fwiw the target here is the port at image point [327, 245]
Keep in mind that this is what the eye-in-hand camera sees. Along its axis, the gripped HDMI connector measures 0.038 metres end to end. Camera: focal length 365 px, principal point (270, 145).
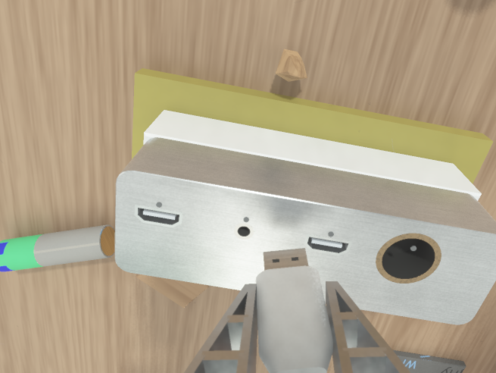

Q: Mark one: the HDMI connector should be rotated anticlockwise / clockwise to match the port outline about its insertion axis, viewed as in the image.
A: clockwise
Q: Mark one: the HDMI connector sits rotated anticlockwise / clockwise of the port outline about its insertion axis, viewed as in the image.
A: anticlockwise
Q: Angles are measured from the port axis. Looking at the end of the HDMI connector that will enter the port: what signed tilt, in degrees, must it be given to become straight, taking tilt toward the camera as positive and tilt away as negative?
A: -10°
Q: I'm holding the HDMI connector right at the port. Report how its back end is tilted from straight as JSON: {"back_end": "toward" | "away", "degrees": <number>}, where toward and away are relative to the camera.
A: {"back_end": "away", "degrees": 10}
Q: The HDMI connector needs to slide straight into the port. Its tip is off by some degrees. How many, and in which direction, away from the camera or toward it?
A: 10 degrees, toward the camera.
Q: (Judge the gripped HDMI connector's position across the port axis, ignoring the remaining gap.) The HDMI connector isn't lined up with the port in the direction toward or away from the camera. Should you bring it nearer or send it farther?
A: Farther
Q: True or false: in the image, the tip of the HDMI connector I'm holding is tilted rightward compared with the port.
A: False
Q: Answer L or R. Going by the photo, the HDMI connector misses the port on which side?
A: L
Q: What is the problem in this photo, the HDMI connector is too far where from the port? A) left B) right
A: A
